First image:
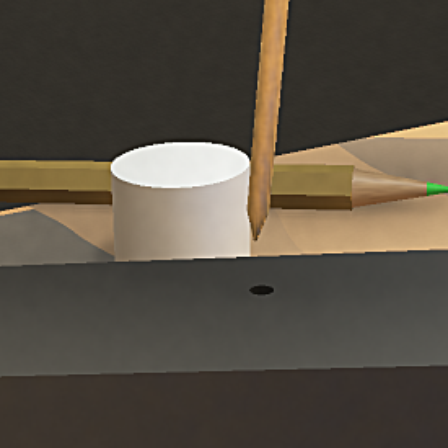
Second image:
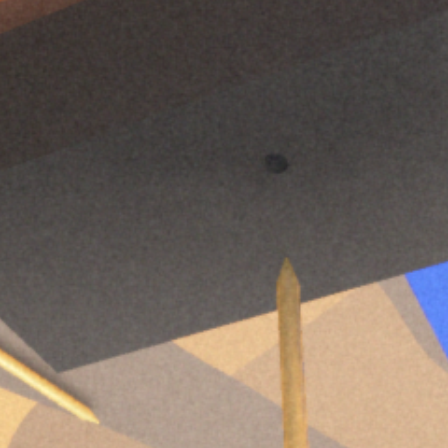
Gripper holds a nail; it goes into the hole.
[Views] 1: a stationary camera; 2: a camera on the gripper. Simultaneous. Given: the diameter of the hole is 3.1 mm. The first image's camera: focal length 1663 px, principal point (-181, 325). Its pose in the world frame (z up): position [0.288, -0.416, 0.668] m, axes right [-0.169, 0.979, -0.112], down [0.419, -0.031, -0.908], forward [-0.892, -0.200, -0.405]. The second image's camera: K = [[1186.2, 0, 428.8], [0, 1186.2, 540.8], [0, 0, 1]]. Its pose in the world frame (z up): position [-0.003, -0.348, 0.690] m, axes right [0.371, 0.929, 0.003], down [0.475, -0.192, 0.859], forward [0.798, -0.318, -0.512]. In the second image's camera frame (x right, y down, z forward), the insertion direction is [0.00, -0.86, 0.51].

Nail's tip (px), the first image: (255, 240)
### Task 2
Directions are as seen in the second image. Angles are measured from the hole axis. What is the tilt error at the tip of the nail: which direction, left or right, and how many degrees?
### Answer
Left, 6°
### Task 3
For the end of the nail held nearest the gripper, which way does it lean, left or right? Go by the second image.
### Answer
right
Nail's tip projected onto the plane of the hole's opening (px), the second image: (290, 202)
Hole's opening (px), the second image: (275, 163)
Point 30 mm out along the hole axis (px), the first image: (260, 65)
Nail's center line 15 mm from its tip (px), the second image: (291, 356)
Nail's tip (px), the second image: (286, 258)
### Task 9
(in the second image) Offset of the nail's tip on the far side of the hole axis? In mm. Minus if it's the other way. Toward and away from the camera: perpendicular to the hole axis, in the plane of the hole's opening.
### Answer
+6
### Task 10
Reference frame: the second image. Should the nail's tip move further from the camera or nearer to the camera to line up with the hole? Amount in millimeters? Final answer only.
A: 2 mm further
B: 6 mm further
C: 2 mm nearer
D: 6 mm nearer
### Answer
D
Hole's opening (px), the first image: (261, 290)
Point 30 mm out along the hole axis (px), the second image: (257, 357)
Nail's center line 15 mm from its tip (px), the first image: (265, 127)
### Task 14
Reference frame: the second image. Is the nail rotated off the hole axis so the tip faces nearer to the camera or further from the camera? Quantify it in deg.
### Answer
0 deg
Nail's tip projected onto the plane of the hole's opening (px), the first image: (255, 310)
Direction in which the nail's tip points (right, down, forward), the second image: [-0.10, -0.87, 0.49]
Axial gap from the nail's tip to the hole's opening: 10 mm
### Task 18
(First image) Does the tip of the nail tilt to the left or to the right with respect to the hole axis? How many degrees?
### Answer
5 deg left
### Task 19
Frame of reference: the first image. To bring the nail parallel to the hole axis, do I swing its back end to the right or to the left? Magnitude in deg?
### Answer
5 deg left
